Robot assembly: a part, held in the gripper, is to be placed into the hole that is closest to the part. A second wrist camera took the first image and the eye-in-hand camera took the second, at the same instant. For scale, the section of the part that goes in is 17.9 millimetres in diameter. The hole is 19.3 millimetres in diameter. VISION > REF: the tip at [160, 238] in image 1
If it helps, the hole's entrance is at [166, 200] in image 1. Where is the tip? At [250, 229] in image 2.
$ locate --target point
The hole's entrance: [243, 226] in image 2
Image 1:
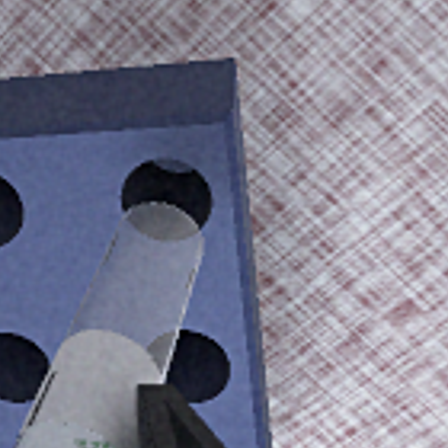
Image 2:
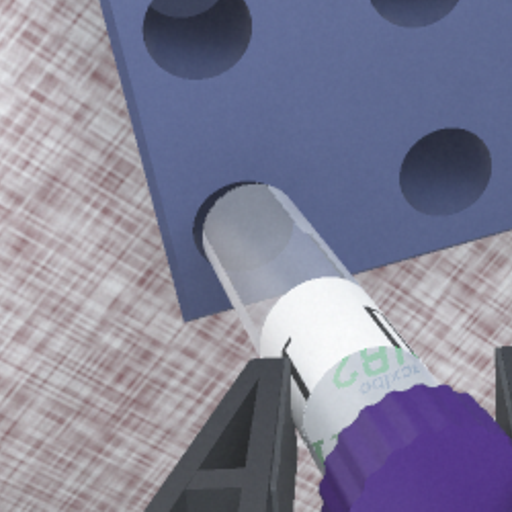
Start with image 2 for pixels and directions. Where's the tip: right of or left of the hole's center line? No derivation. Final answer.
Right
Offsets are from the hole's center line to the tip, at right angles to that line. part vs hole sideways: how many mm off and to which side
1.0 mm, right
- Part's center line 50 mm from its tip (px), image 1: [94, 408]
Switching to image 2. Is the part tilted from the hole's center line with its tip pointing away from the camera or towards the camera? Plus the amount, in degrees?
Away, 5 degrees
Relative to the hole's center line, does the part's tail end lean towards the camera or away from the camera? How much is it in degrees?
Towards, 5 degrees
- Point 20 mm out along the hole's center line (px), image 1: [157, 244]
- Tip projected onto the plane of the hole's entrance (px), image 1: [164, 218]
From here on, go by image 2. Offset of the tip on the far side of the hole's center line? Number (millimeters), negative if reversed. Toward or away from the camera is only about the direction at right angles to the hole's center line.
-4.2
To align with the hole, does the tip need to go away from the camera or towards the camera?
Away
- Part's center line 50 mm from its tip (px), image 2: [338, 362]
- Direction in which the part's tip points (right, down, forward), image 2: [-0.35, -0.19, 0.92]
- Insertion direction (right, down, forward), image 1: [0.22, -0.32, 0.92]
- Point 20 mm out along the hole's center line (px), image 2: [258, 282]
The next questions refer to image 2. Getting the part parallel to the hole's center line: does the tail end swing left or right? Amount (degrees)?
Left, 8 degrees
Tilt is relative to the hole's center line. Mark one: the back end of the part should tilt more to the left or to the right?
left
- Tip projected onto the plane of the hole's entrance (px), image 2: [243, 206]
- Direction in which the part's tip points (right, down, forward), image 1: [0.33, -0.41, 0.85]
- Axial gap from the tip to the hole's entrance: 8.8 mm
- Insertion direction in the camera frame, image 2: [-0.25, -0.30, 0.92]
